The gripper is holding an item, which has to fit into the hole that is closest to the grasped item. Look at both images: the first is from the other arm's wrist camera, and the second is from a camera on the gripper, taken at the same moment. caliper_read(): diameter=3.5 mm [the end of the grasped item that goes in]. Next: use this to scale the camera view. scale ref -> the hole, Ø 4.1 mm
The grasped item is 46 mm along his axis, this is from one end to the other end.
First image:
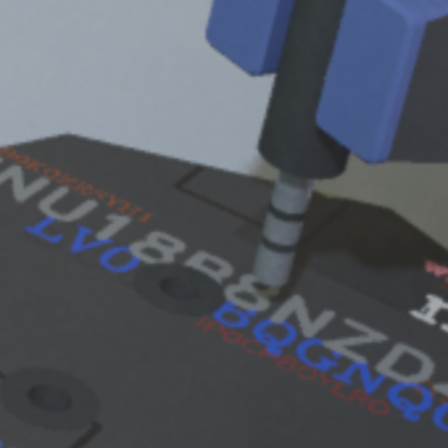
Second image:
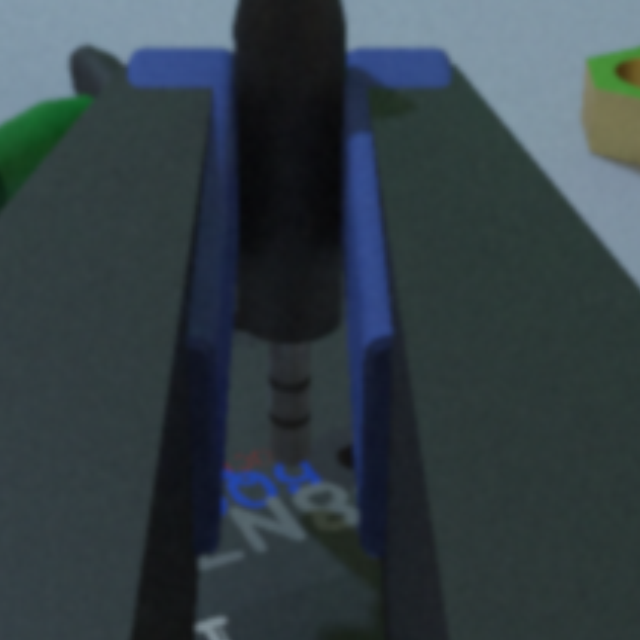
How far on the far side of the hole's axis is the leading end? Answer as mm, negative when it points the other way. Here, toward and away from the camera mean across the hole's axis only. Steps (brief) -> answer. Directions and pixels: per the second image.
The second image: leading end at [289, 458], hole at [359, 457]
The first image: leading end at [268, 280], hole at [179, 288]
Let g be the gap along the axis, d the offset away from the second image's camera, and s the offset to the right in the second image
s ≈ -6.0 mm
In the second image it looks -0.3 mm out along the axis: 0.81 g + 0.59 d + 0.01 s = -0.3
In the first image it looks 3.0 mm out along the axis: 0.85 g - 0.36 d + 0.38 s = 3.0
Solving: g = 3.8 mm, d = -5.6 mm
=> -5.6
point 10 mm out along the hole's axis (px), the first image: [200, 202]
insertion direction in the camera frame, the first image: [-0.15, 0.89, 0.43]
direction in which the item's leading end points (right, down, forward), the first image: [-0.15, 0.89, 0.43]
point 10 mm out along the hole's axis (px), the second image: [361, 361]
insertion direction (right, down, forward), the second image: [0.00, 0.89, 0.45]
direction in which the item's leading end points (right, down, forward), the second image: [0.00, 0.89, 0.45]
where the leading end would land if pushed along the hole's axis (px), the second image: [289, 494]
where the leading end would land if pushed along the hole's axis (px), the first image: [260, 312]
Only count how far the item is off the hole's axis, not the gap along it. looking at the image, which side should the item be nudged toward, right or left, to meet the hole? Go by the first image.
left
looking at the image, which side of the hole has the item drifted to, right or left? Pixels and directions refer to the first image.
right
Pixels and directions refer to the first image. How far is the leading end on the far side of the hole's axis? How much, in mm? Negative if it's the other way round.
-0.4
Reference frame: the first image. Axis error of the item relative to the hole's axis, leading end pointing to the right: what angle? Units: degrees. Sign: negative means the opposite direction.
0
